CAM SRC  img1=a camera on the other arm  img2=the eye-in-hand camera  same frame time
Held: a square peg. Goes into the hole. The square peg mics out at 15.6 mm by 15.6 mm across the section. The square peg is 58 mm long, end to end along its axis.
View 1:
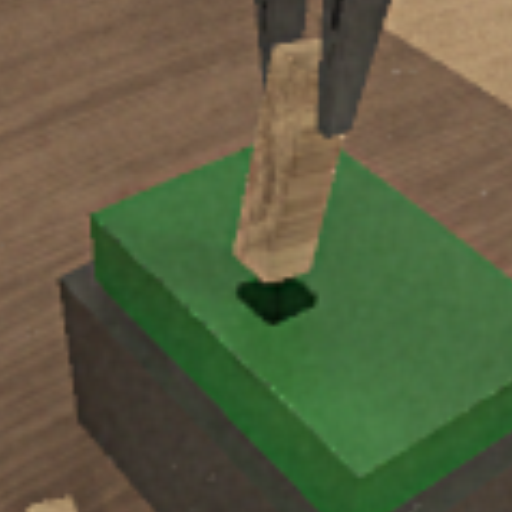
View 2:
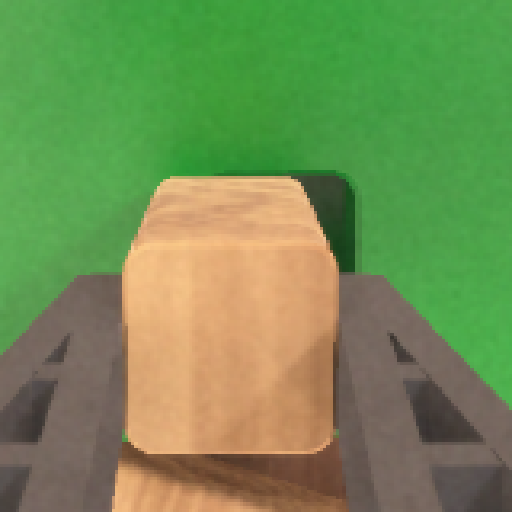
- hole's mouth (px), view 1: (276, 294)
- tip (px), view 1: (271, 260)
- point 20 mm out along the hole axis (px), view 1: (281, 234)
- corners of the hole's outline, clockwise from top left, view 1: (231, 289), (281, 265), (321, 300), (271, 326)
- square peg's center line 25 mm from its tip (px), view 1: (290, 178)
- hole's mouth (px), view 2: (278, 252)
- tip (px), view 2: (230, 253)
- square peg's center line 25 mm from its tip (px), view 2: (230, 287)
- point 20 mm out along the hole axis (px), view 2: (283, 309)
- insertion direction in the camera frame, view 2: [0.00, -0.29, 0.96]
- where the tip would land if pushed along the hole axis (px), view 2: (230, 235)
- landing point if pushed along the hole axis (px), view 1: (270, 281)
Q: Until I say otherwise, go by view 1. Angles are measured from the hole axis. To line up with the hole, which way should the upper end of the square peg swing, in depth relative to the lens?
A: Toward the lens
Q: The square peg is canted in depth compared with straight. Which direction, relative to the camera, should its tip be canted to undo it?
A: Away from the camera
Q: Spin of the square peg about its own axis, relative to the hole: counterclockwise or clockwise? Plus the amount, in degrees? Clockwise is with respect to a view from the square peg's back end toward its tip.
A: 1 degree clockwise
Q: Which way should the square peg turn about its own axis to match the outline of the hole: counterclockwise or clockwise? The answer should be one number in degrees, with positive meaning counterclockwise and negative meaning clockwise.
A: 1
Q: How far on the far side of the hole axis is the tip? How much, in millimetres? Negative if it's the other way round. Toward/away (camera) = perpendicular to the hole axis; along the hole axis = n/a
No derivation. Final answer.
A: 5.1
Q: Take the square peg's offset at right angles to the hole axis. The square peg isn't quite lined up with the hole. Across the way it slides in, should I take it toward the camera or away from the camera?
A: toward
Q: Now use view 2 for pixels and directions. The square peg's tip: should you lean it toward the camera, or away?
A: toward
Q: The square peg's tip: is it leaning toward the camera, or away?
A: away
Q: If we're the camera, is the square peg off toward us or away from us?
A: toward us
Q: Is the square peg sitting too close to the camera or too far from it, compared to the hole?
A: Too close
